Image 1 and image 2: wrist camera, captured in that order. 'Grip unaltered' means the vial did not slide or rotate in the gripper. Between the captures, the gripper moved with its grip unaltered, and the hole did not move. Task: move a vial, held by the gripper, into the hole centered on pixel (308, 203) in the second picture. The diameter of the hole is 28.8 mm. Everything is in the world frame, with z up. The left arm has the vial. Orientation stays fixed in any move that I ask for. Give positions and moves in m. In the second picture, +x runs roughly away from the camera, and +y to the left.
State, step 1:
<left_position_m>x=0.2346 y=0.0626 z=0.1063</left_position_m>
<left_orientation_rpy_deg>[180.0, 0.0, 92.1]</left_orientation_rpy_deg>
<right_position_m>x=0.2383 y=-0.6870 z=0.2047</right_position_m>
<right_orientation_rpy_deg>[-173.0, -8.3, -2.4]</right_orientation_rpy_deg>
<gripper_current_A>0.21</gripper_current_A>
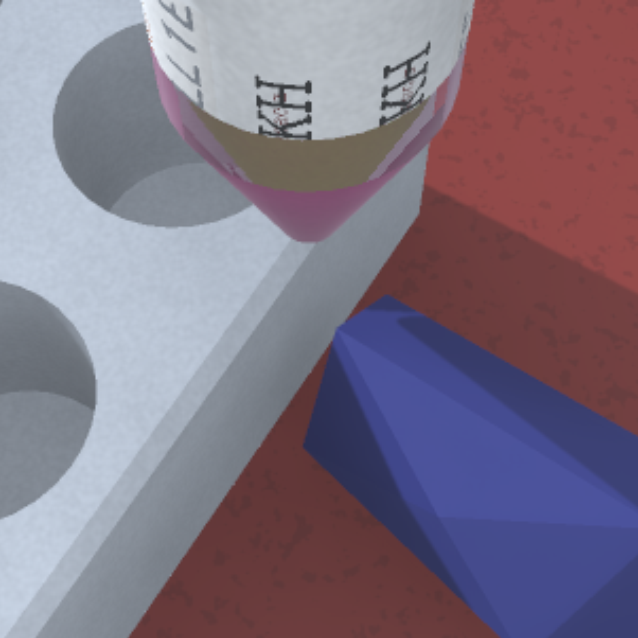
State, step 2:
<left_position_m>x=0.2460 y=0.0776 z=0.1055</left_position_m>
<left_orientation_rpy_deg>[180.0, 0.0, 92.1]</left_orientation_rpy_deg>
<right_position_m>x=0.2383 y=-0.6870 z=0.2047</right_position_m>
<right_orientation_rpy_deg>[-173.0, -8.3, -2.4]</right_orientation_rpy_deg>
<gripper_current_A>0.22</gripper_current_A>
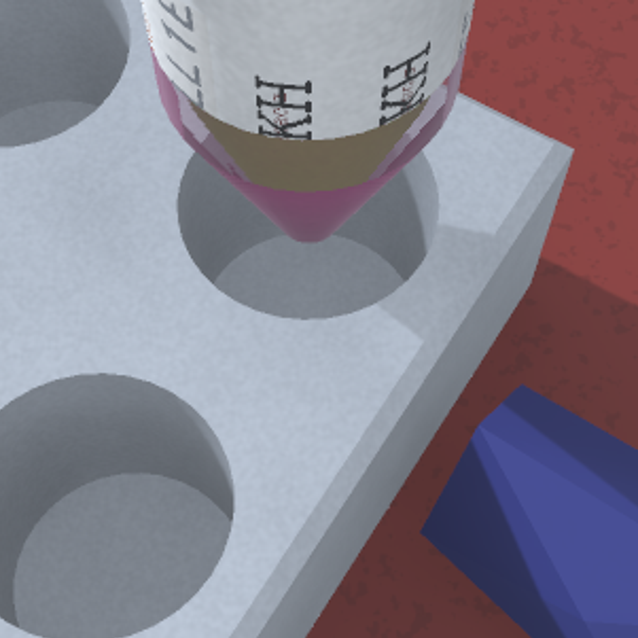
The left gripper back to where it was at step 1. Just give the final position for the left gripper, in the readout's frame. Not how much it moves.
x=0.2346 y=0.0626 z=0.1063
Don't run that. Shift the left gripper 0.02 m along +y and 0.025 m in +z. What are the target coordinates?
x=0.2460 y=0.0976 z=0.1305
